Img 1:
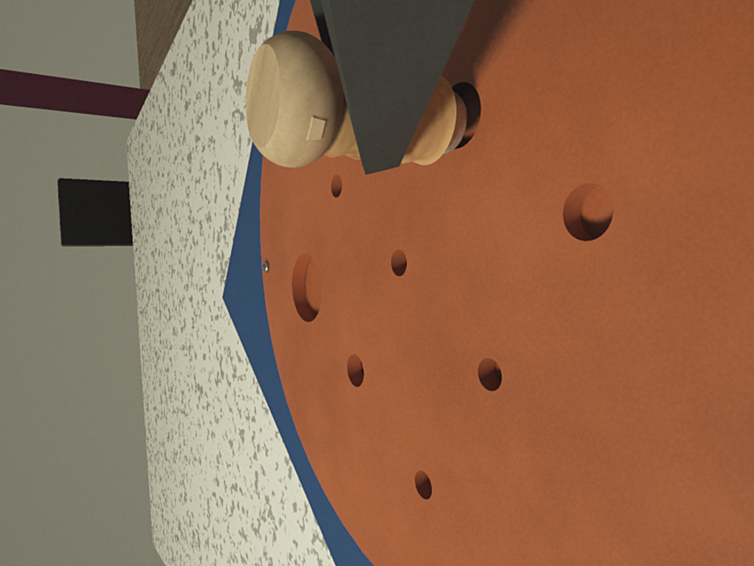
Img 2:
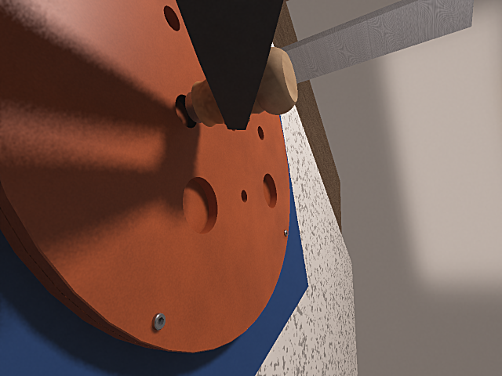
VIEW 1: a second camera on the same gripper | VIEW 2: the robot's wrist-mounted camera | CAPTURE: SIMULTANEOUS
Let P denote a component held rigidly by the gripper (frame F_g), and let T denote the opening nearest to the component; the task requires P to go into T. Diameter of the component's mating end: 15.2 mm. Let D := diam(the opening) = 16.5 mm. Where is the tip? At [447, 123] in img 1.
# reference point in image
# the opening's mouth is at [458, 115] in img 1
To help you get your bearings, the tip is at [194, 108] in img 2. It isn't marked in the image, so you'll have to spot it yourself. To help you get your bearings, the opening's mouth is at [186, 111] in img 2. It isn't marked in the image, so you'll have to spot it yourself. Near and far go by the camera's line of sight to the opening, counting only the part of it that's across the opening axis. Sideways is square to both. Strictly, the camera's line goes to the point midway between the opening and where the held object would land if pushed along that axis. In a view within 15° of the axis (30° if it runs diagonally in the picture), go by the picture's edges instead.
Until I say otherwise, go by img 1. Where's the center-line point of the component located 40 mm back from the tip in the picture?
[302, 102]
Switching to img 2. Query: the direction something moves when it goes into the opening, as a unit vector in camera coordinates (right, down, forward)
[-0.88, 0.15, 0.44]
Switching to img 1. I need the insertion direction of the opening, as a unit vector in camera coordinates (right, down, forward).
[0.84, -0.05, 0.55]
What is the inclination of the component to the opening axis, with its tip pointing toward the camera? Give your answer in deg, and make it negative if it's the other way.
1
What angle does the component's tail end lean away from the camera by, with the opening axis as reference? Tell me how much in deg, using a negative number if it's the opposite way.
1
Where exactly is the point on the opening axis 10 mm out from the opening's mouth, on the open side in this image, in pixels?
[427, 110]
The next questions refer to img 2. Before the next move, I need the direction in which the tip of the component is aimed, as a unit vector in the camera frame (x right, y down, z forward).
[-0.89, 0.14, 0.43]
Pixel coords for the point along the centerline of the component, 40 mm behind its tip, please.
[270, 83]
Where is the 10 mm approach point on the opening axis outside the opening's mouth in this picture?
[203, 105]
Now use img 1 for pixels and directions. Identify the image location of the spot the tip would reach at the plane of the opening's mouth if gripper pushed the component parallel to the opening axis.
[457, 124]
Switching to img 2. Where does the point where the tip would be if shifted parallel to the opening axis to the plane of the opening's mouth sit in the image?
[188, 109]
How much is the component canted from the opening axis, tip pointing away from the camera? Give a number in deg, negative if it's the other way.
0
